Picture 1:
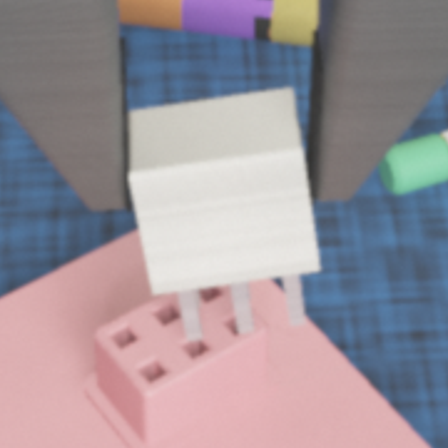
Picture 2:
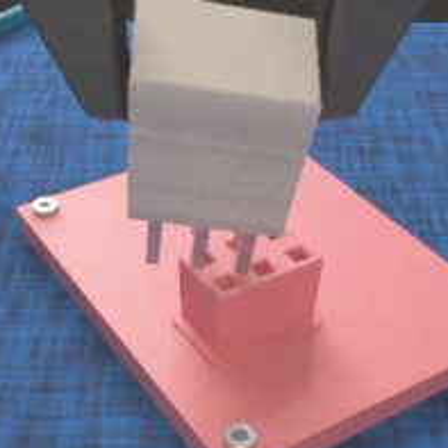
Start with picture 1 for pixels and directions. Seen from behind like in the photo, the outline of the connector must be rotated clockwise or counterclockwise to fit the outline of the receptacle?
counterclockwise

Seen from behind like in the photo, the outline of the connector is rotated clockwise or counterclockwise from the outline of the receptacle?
clockwise

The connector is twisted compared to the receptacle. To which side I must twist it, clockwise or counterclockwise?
Counterclockwise

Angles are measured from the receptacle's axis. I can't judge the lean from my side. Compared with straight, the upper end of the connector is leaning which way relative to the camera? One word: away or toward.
away

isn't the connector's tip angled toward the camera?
yes

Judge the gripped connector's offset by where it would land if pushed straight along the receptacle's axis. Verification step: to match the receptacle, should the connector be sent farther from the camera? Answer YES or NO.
NO

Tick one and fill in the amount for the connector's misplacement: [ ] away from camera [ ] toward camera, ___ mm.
Away from camera, 1 mm

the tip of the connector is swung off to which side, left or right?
right

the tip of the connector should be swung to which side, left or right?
left

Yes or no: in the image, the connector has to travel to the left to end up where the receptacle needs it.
Yes

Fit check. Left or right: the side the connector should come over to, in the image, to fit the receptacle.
Left
